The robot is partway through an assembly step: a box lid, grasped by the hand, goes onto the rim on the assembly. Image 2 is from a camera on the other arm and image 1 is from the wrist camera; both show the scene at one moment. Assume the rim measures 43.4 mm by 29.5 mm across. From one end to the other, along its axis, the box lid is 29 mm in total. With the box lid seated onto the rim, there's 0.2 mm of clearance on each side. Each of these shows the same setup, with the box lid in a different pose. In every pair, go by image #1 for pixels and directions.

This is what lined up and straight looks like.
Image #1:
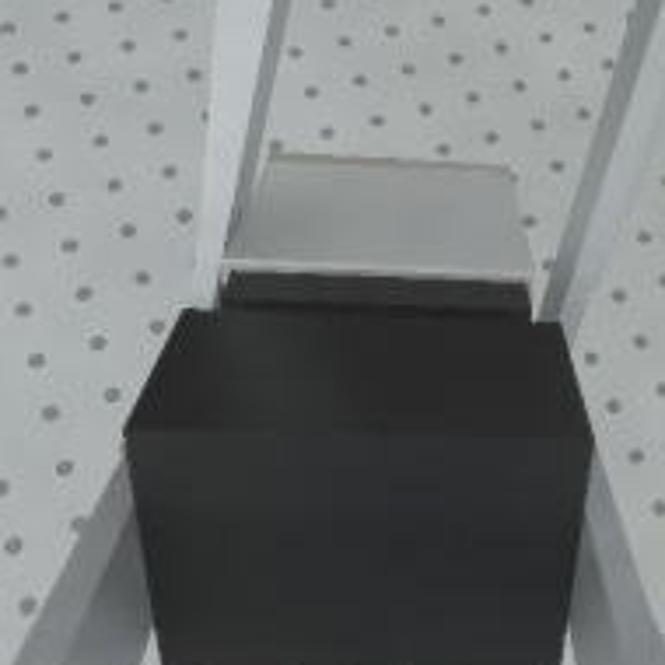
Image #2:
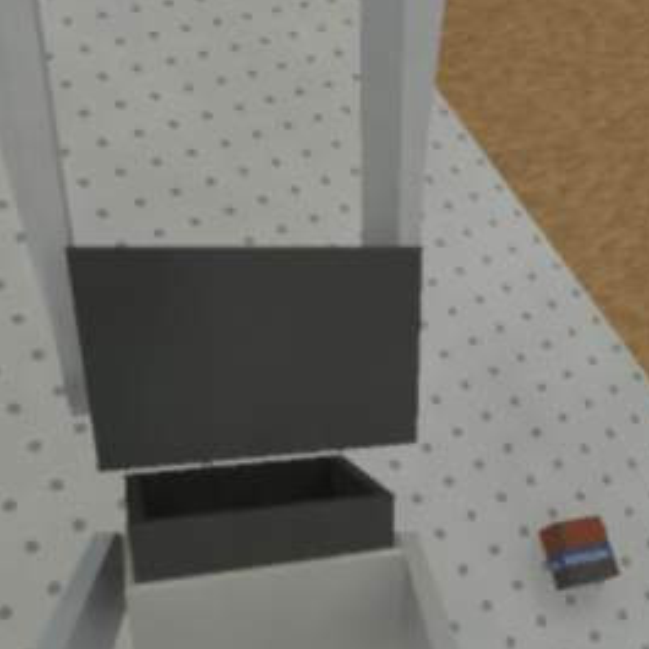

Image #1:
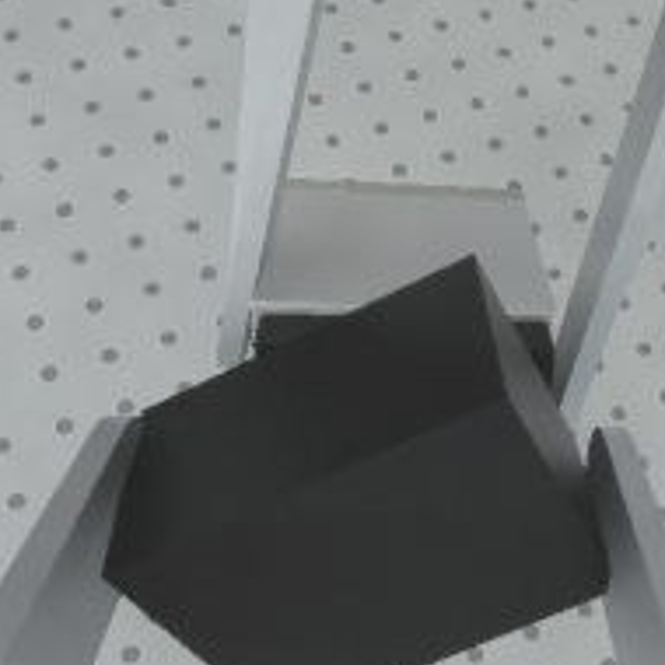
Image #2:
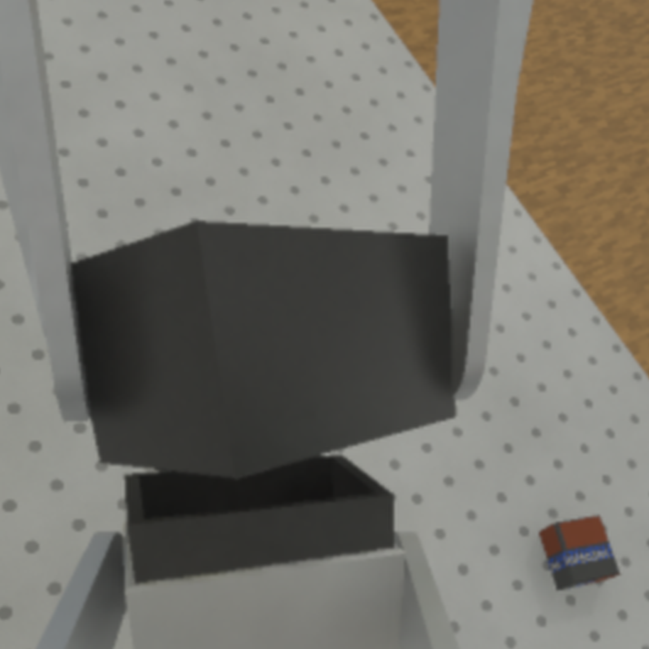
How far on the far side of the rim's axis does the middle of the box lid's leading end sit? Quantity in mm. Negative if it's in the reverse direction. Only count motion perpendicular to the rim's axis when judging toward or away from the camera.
-8

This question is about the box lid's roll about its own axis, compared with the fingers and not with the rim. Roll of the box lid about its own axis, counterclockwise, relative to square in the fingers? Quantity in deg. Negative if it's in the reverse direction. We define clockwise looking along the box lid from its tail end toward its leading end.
29

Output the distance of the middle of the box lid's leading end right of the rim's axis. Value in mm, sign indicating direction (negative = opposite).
-5
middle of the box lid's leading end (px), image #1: (370, 423)
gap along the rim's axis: 9 mm
